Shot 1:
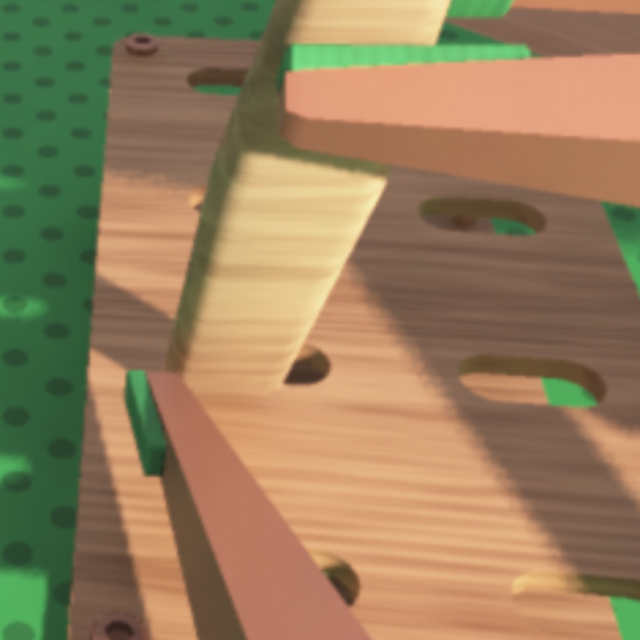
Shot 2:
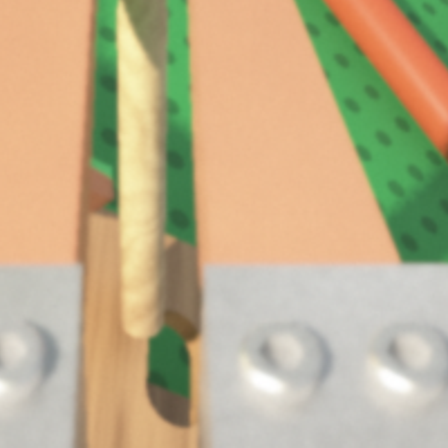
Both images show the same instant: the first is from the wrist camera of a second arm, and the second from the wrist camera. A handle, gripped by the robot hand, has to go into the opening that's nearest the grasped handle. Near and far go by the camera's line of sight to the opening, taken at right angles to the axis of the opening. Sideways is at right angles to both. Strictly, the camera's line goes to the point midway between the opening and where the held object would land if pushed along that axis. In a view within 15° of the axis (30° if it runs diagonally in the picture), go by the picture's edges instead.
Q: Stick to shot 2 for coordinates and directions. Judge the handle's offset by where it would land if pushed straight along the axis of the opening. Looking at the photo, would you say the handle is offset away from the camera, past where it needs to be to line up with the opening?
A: Yes
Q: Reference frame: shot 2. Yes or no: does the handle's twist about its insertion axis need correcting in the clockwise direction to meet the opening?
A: Yes
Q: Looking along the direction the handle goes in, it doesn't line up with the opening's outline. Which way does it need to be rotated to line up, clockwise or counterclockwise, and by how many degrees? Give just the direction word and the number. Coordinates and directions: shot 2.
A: clockwise 2
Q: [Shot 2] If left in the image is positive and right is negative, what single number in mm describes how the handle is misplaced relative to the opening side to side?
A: +8.9 mm
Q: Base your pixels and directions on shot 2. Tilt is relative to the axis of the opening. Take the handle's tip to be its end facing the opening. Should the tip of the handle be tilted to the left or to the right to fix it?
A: The tip should be tilted to the left.
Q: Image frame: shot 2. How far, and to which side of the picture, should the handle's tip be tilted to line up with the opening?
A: 25° to the left
